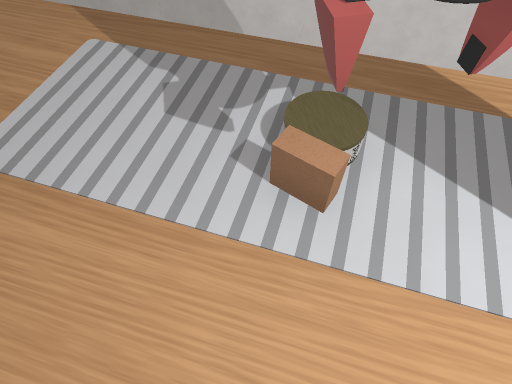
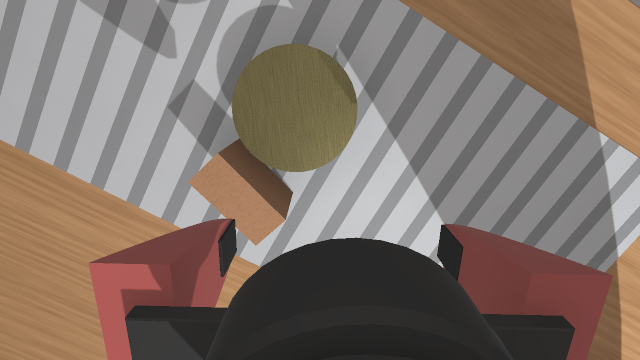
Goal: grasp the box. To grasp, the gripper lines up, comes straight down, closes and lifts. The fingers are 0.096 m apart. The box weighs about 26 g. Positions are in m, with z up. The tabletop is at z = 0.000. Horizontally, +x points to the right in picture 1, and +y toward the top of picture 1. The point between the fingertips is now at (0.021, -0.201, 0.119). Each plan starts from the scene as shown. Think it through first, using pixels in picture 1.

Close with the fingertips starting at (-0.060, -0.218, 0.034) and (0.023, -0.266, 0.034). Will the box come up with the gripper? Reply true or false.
Open fingertips: (285, 166) and (387, 211)
Their height above the table: 0.034 m
Way in: a finger hits the box at (290, 143).
Answer: false

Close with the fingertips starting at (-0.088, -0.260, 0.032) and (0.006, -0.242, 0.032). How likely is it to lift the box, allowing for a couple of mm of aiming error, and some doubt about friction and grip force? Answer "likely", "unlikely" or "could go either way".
Open fingertips: (253, 206) and (361, 189)
Their height above the table: 0.032 m
Way in: clear.
The fingers overlap it by 0.026 m from their tips.
They meet a corner or a slope.
That's too steep for friction to hold.
Answer: unlikely

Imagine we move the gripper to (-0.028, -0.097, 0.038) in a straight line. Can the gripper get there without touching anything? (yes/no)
Path of the gripper's tip: (402, 76) to (308, 78)
Height above the table: 0.119 m to 0.038 m
Nothing is in the way.
Answer: yes

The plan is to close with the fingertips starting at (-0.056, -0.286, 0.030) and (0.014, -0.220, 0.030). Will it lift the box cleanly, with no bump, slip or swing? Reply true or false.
Open fingertips: (294, 235) and (364, 170)
Their height above the table: 0.030 m
Way in: clear.
The fingers overlap it by 0.028 m from their tips.
Width at the pads: 0.028 m
Once gripped, the pads press on it about 10° from head-on.
Weight: about 26 g
Center of mass: (306, 170), 0.031 m horizontally from the middle of where it's gripped
The pads can hold that.
Answer: true

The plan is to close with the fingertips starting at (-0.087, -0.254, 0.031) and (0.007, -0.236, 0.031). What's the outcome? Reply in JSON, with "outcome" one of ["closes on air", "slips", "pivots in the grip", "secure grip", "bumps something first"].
Open fingertips: (255, 201) and (360, 184)
Their height above the table: 0.031 m
Way in: clear.
The fingers overlap it by 0.027 m from their tips.
Width at the pads: 0.033 m
Once gripped, the pads press on it about 15° from head-on.
Weight: about 26 g
Center of mass: (306, 170), 0.027 m horizontally from the middle of where it's gripped
The pads can hold that.
Answer: {"outcome": "secure grip"}

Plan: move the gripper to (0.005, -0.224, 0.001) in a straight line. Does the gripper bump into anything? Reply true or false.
Path of the gripper's tip: (402, 76) to (349, 192)
Height above the table: 0.119 m to 0.001 m
After 0.063 m, a finger hits the box at (313, 145).
Answer: true

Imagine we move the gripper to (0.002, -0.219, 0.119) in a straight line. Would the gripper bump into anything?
Path of the gripper's tip: (402, 76) to (381, 92)
Height above the table: 0.119 m to 0.119 m
Nothing is in the way.
Answer: No
